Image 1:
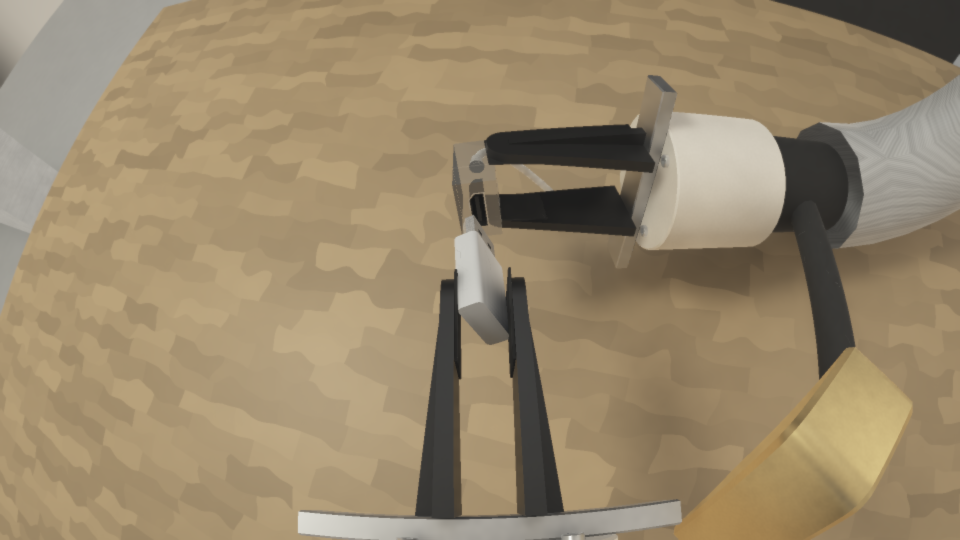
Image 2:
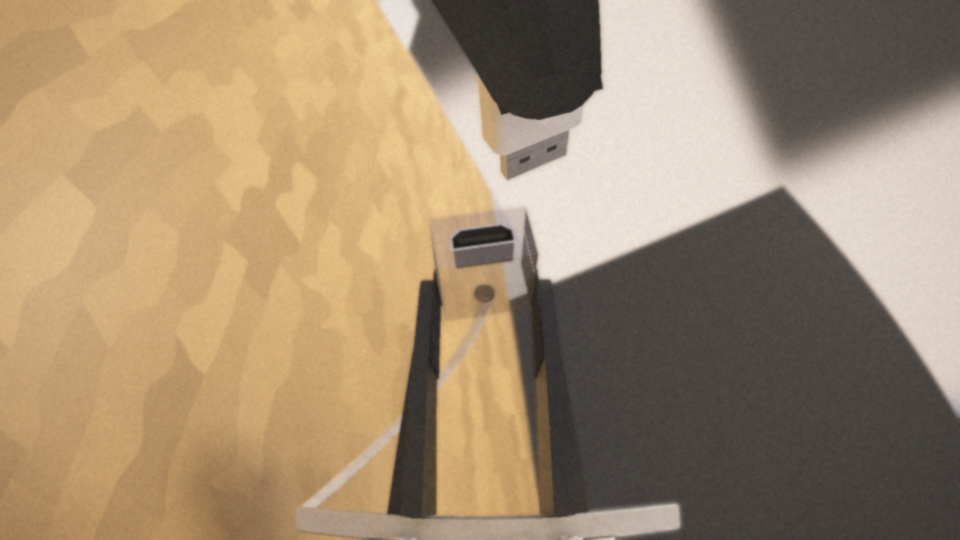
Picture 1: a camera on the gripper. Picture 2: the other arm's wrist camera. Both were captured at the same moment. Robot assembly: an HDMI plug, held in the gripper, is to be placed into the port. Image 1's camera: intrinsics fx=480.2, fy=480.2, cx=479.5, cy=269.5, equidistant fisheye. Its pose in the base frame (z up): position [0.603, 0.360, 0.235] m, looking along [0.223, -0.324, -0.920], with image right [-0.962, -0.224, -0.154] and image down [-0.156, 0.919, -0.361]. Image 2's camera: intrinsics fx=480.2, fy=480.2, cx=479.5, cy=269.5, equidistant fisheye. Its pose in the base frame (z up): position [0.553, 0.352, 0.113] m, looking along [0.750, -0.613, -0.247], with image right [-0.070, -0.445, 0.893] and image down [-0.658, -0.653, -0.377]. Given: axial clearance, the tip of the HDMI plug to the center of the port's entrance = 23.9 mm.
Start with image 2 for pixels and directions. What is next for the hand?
Tilt the HDMI plug's back end 2.4° to the far side, pivoting on its leading end. Turn it 18.9° clockwise, as seen from its back end. Move the HDMI plug 10.4 mm left and 1.8 mm to the near side. Then push it straight in.
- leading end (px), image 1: [477, 232]
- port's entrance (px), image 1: [478, 210]
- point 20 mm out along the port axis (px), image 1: [479, 249]
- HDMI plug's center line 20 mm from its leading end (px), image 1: [481, 282]
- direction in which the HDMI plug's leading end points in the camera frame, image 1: [-0.06, -0.73, 0.68]
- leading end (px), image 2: [531, 161]
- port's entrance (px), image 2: [482, 236]
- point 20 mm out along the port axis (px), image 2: [480, 179]
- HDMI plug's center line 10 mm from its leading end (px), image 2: [533, 125]
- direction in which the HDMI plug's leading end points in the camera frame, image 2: [0.06, 0.49, 0.87]
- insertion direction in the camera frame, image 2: [0.03, 0.52, 0.85]
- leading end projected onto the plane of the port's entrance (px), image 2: [525, 231]
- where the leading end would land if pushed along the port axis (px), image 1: [475, 186]
